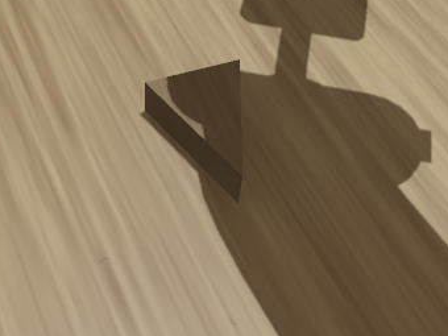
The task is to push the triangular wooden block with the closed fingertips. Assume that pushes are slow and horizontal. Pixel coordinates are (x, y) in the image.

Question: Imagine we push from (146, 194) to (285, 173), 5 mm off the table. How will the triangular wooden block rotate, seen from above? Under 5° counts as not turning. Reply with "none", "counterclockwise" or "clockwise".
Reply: counterclockwise
